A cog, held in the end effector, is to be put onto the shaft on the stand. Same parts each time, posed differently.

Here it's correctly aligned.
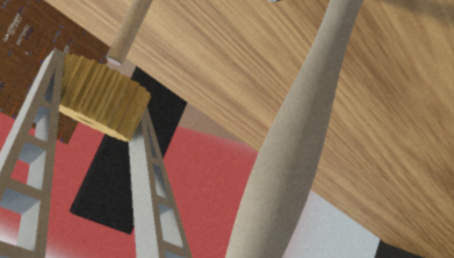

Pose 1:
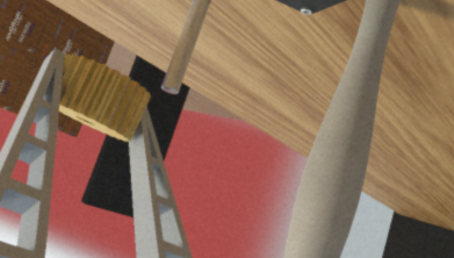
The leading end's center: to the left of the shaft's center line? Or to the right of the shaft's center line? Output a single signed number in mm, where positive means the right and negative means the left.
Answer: -25.0
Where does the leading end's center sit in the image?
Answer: [106, 77]

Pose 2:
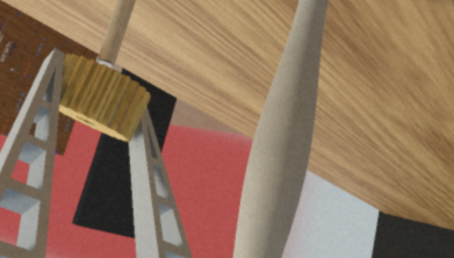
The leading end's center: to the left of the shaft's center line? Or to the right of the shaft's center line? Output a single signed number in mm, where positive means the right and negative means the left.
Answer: 2.0
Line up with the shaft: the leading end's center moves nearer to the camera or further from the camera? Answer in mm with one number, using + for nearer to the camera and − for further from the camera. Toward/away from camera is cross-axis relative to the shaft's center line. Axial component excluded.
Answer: -4.0
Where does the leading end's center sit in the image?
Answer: [106, 77]

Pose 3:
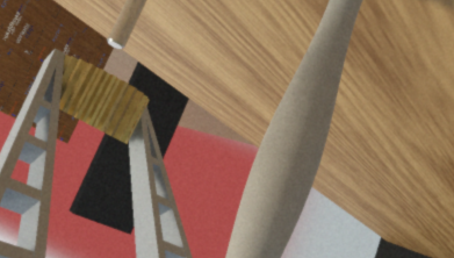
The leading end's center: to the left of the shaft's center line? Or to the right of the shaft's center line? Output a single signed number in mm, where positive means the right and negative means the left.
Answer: 2.3
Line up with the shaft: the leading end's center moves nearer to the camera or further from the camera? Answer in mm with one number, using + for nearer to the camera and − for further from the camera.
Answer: 3.5
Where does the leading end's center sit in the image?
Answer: [105, 78]

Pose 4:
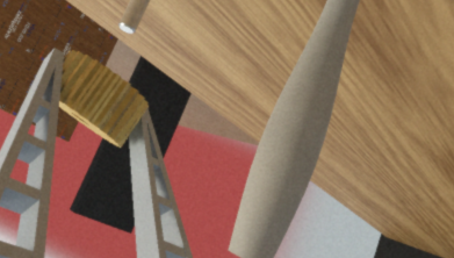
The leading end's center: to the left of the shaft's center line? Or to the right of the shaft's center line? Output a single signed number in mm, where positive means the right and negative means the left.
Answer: 2.1
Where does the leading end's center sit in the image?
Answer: [108, 79]

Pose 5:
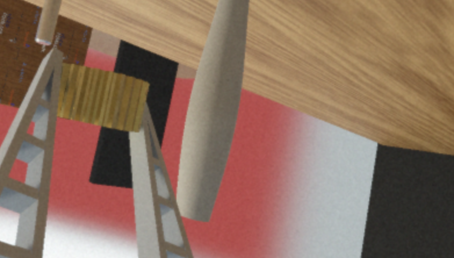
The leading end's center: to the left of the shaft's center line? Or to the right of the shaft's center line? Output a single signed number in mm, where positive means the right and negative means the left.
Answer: 25.9
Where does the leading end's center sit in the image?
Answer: [101, 74]

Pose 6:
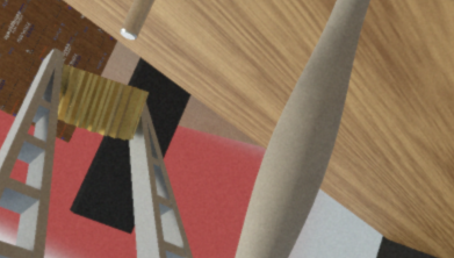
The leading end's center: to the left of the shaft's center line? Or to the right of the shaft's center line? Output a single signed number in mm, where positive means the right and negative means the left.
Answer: -1.9
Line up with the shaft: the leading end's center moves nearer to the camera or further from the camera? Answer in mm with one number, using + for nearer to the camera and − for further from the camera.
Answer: 3.5
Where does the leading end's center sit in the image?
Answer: [102, 76]

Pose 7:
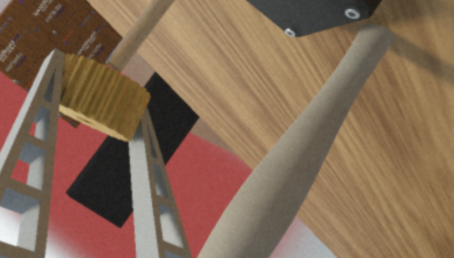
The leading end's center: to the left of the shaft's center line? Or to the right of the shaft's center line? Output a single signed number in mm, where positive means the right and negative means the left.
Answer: 0.4
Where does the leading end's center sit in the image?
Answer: [106, 77]
